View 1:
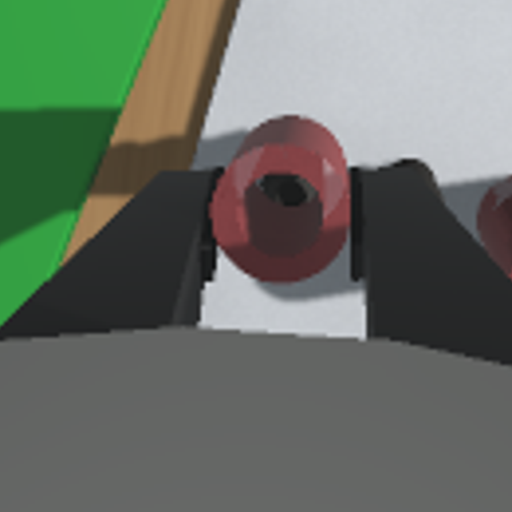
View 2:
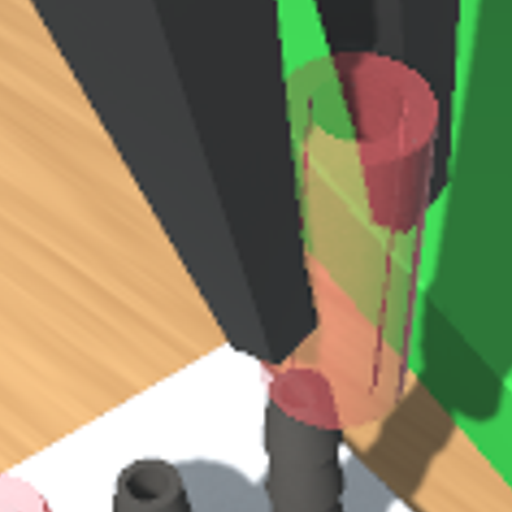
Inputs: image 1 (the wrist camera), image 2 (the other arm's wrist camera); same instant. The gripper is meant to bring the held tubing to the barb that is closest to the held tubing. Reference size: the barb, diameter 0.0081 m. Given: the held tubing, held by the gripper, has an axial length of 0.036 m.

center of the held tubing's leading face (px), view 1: (290, 171)
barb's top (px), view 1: (291, 196)
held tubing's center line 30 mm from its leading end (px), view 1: (282, 206)
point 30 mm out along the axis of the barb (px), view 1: (288, 261)
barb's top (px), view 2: (299, 392)
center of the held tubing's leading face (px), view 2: (333, 373)
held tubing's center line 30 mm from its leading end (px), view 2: (353, 153)
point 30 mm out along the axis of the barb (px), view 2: (285, 169)
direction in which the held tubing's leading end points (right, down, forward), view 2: [-0.11, 0.74, 0.67]
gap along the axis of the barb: 5.5 mm
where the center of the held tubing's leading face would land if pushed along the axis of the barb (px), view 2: (335, 411)
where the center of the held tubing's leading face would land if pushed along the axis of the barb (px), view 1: (291, 162)

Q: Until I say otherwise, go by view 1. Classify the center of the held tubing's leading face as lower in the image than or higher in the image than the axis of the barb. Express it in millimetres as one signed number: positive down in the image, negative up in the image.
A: -4.4

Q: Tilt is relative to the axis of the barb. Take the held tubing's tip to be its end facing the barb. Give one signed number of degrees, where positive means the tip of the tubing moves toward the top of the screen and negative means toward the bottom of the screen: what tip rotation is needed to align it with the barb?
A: 6

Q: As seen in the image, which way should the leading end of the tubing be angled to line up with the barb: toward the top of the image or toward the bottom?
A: top
